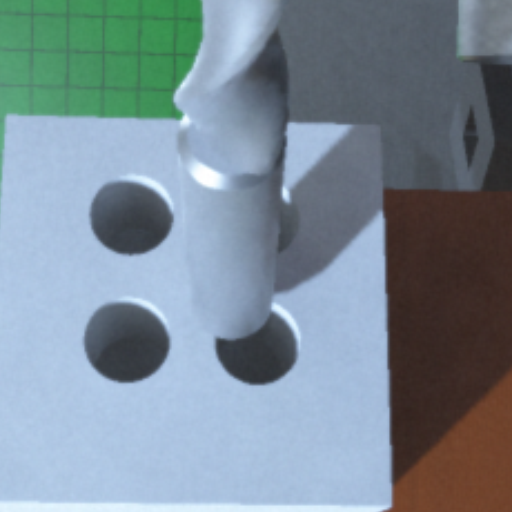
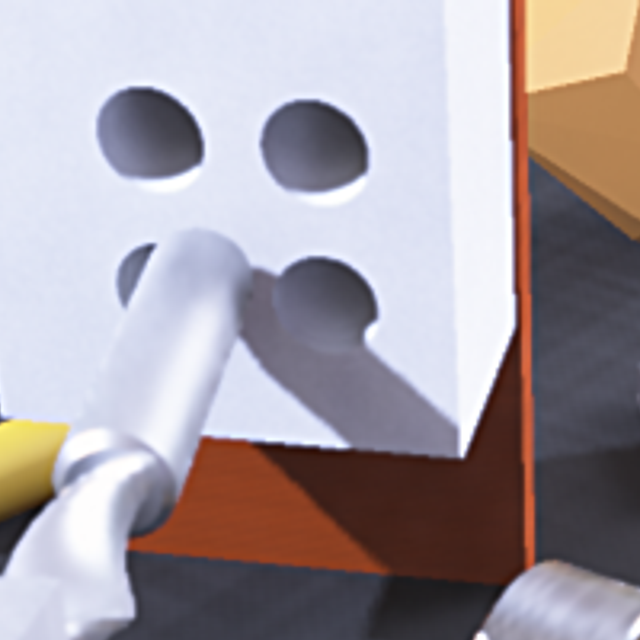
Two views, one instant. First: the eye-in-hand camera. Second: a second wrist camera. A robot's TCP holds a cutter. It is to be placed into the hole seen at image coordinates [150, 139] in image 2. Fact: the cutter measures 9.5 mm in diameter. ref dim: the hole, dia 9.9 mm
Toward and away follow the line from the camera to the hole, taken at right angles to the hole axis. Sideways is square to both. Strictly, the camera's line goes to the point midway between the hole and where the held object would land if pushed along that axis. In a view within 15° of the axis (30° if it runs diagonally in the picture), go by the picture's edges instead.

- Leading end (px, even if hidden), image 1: (231, 302)
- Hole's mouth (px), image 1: (127, 339)
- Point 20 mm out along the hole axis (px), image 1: (122, 299)
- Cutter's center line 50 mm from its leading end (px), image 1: (232, 84)
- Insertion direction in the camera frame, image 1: [-0.06, 0.32, 0.95]
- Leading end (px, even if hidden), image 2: (203, 273)
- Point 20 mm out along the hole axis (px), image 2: (76, 237)
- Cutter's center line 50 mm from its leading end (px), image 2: (89, 548)
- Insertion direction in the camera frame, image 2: [0.12, -0.60, 0.79]
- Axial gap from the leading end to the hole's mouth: 1.8 mm
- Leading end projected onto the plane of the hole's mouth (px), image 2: (209, 264)
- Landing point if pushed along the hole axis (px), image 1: (230, 305)
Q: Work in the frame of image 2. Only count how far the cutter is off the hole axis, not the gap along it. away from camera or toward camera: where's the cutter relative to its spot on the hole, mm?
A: away from camera, 7.0 mm
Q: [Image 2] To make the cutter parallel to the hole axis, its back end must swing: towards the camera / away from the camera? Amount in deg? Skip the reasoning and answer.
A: Away, 6°
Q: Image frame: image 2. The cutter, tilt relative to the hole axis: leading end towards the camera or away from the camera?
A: Away
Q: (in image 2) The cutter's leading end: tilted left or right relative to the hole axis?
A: Left
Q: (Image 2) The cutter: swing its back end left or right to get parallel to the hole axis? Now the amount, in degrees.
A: Left, 4°
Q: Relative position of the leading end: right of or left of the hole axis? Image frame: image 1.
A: Right
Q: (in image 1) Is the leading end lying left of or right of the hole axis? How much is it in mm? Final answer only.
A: Right, 11.7 mm
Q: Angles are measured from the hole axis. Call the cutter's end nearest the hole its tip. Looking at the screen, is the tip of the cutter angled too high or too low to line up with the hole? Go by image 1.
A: Too low
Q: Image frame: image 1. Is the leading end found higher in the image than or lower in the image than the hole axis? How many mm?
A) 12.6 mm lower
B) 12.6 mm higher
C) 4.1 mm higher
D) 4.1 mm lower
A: C
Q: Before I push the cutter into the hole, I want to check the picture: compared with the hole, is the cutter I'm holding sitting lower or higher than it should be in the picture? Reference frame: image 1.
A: higher
